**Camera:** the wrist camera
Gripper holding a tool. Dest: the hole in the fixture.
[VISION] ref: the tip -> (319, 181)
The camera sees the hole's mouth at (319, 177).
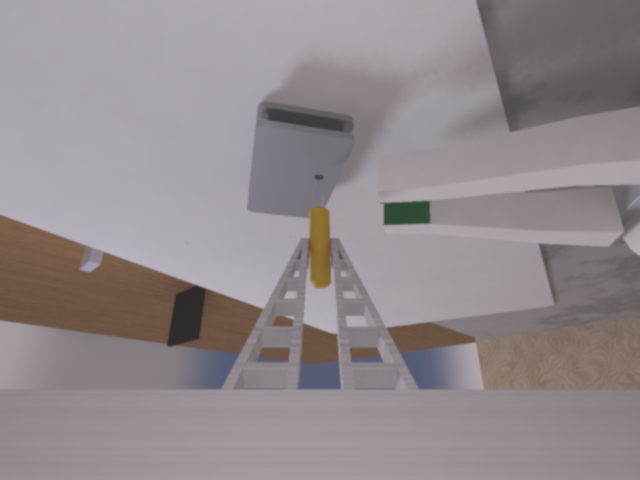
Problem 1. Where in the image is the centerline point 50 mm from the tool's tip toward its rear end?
(320, 272)
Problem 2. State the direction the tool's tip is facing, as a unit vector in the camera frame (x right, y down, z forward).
[-0.01, -0.92, 0.39]
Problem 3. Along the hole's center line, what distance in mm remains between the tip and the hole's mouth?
5 mm
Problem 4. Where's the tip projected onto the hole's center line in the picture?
(319, 184)
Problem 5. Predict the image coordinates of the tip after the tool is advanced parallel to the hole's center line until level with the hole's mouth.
(319, 174)
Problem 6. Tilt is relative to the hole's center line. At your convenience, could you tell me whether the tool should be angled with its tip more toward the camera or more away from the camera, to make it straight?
Away
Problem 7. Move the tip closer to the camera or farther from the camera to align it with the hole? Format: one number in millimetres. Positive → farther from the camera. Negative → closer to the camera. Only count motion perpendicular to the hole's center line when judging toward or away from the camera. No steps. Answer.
+3
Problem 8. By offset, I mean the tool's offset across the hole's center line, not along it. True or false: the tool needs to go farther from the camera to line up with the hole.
True
